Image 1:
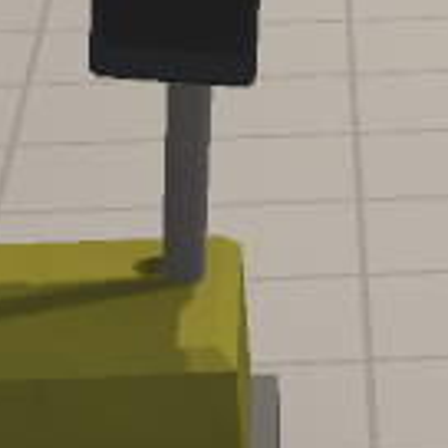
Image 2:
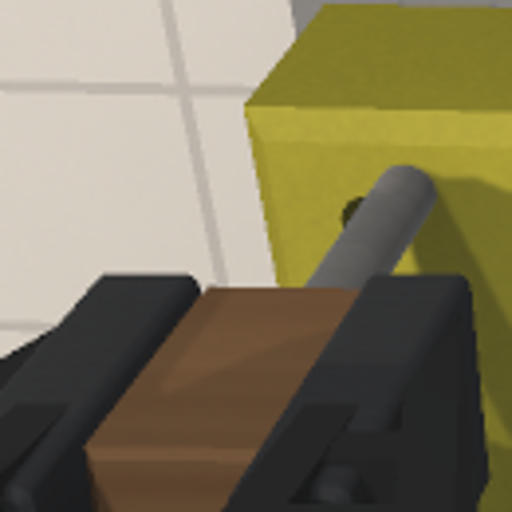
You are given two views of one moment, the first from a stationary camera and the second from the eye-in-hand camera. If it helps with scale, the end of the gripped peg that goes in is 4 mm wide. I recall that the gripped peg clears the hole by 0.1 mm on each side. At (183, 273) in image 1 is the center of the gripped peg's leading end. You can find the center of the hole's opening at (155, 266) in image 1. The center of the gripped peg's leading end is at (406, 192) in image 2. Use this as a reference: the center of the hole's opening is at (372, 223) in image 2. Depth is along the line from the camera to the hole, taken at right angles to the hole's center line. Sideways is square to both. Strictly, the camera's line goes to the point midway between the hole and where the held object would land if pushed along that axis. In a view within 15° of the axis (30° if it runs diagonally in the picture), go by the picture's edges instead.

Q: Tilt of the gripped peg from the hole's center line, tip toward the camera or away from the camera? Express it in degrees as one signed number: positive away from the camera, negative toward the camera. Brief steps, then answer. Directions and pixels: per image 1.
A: If it were straight, the gripped peg would be seen about 66° from end-on
It's seen about 62° from end-on
Its rear end leans 66 - 62 = 4° toward the camera, so its tip points away from the camera
Answer: 4
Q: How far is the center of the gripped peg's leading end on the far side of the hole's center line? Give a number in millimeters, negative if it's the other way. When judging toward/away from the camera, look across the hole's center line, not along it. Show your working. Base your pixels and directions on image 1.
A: Image 1: tip at (183, 273), hole at (155, 266)
Image 2: tip at (406, 192), hole at (372, 223)
Let g be the gap along the axis, d the offset away from image 1's camera, and s the offset to the right in image 1
s ≈ 2.6 mm
In image 1 it looks -0.9 mm out along the axis: 0.91 g + 0.41 d = -0.9
In image 2 it looks 0.7 mm across the axis (right is positive): -0.77 d - 0.64 s = 0.7
Solving: g = 0.4 mm, d = -3.1 mm
Answer: -3.1
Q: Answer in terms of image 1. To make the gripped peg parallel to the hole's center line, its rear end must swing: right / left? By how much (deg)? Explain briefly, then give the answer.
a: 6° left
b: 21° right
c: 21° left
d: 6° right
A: Tip at (183, 273)
10 mm back along its center line: (186, 177)
If it were straight, that would be at (174, 173)
The difference has a component of 11.6 px right
At about 10.95 px/mm, that's 11.6 / 10.95 = 1.1 mm
Its rear end leans asin(1.1 / 10) = 6° that way, so its tip points left
Answer: a
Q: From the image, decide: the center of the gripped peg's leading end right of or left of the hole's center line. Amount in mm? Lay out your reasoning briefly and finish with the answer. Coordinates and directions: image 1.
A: Tip at (183, 273), hole at (155, 266)
Gap along the axis ≈ 0.4 mm
Pushed straight in, it lands at (183, 277)
Its miss has a component of 27.4 px right
Scale that way ≈ 10.64 px/mm
Offset = 27.4 / 10.64 = 2.6 mm
Answer: right, 2.6 mm
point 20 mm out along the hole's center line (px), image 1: (136, 63)
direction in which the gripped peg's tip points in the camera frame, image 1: [-0.11, 0.81, 0.58]
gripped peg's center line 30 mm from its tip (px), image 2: (261, 412)
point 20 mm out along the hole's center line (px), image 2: (262, 395)
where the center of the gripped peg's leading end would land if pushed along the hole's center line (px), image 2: (408, 189)
